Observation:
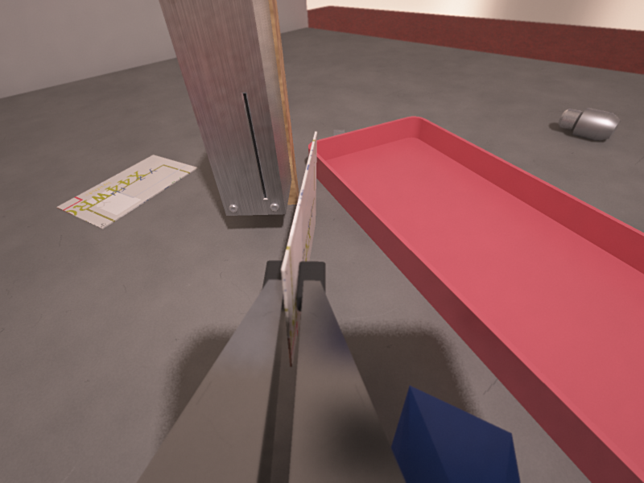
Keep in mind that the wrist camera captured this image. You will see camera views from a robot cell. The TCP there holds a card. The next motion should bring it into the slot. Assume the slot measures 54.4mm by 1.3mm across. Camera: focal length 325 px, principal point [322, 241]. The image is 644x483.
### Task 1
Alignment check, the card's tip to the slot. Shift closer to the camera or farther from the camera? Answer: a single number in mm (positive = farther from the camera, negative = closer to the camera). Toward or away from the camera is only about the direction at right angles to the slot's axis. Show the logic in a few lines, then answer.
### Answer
Tip at [315, 181], slot at [255, 152]
Gap along the axis ≈ 1.2 mm
Pushed straight in, it lands at [315, 180]
Its miss has a component of 14.1 px farther from the camera
Scale that way ≈ 1.76 px/mm
Offset = 14.1 / 1.76 = 8.0 mm
Final answer: -8.0

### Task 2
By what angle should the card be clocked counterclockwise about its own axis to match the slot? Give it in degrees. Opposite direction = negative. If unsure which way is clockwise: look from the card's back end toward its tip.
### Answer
4

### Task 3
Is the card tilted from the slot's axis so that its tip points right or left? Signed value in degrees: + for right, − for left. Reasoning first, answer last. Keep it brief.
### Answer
Tip at [315, 181]
50 mm back along its center line: [302, 249]
If it were straight, that would be at [310, 249]
The difference has a component of 7.9 px left
At about 2.48 px/mm, that's 7.9 / 2.48 = 3.2 mm
Its back end leans asin(3.2 / 50) = 4° that way, so its tip points right
Final answer: 4

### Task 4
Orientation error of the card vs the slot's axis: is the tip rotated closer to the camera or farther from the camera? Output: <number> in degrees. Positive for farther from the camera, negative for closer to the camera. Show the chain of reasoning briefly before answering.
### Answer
If it were straight, the card would be seen about 32° from end-on
It's seen about 33° from end-on
Its back end leans 33 - 32 = 1° farther from the camera, so its tip points closer to the camera
Final answer: -1
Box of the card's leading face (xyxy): [314, 134, 317, 220]
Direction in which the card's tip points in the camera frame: [0.09, -0.67, 0.73]
